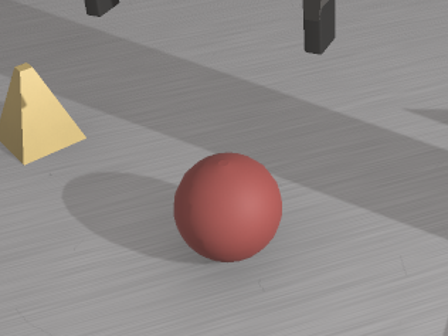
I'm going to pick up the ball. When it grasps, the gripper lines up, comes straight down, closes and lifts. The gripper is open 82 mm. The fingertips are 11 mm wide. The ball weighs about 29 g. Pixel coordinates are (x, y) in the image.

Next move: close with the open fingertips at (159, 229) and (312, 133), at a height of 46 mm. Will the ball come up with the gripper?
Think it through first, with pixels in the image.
Way in: clear.
Between the pads: nothing. They close 2 mm short of it.
Answer: No
